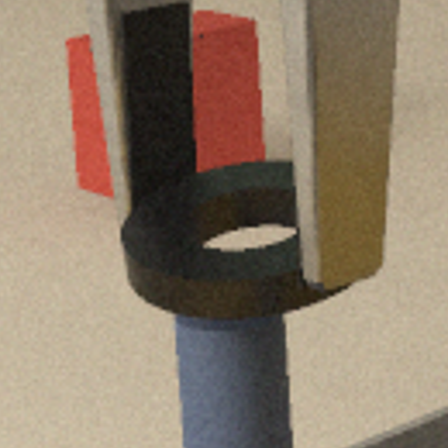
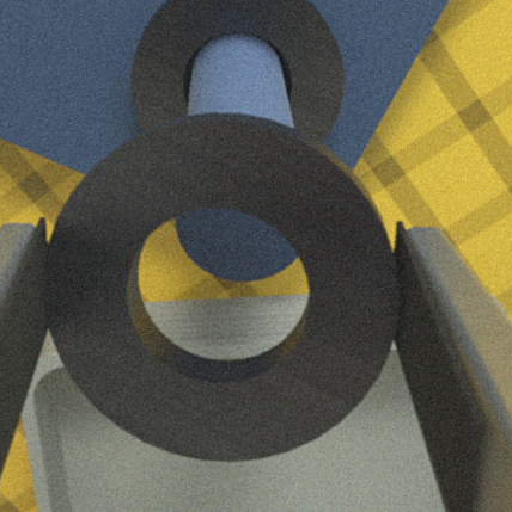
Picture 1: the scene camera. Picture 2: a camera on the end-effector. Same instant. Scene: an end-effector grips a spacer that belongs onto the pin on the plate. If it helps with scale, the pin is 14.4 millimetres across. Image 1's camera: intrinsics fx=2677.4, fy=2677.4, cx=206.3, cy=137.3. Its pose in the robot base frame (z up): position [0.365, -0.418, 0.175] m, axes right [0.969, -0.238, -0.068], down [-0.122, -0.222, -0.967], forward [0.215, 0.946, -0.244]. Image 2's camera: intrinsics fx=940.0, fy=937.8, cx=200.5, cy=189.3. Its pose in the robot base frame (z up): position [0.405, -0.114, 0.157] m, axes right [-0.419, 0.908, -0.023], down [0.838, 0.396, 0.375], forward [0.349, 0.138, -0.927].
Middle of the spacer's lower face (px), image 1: x=254, y=257
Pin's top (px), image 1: x=229, y=313
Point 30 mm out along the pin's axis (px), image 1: x=213, y=88
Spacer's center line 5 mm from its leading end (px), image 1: x=249, y=222
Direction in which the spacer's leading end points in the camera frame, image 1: [0.14, 0.90, 0.42]
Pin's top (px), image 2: x=243, y=220
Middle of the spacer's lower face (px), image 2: x=223, y=279
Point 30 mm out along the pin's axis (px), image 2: x=251, y=383
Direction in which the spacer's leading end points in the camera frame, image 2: [0.13, -0.20, 0.97]
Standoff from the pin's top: 7.3 mm
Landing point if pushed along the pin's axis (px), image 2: x=223, y=247
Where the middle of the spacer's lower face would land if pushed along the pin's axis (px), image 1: x=257, y=310
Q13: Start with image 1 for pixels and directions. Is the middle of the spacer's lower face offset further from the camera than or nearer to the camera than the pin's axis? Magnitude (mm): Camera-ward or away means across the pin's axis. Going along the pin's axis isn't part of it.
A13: 0.3 mm further
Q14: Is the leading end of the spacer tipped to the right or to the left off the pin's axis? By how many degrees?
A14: 4° right
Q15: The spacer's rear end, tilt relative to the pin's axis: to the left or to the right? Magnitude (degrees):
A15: 4° left
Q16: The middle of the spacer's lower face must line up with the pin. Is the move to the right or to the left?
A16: Left
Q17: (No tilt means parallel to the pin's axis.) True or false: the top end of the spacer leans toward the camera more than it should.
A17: True
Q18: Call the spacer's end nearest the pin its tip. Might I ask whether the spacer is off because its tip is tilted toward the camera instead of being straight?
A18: No
